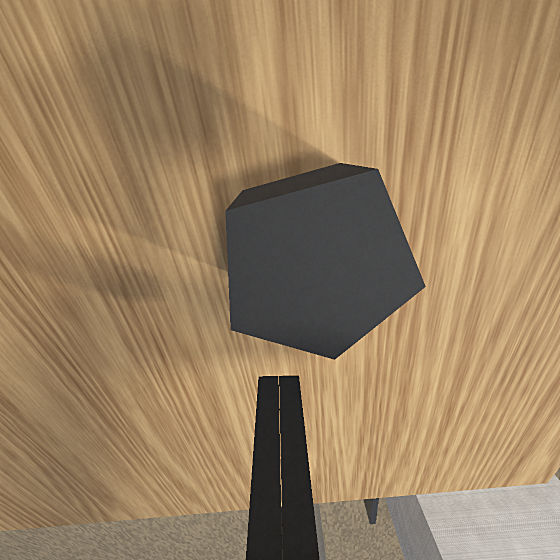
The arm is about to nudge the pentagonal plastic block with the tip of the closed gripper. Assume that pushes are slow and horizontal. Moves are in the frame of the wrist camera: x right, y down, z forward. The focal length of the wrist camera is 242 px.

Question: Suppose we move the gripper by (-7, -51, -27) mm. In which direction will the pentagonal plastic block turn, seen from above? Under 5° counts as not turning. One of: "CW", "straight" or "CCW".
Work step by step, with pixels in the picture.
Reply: The push goes from (278, 383) to (258, 264).
In the picture, it goes mostly up.
The center of mass is at (310, 257). Projected to the push's height, it's at (316, 274).
The push's line passes left of the center of mass.
Pushing up, left of the center of mass, turns it clockwise.
Answer: CW

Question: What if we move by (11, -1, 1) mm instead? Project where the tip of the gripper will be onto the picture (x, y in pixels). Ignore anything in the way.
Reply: (304, 380)

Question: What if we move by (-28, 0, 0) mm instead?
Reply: (216, 383)

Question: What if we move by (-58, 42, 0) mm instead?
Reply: (148, 479)

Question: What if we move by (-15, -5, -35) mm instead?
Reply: (229, 415)

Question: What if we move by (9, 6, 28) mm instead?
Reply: (294, 373)

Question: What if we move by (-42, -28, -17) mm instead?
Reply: (165, 327)
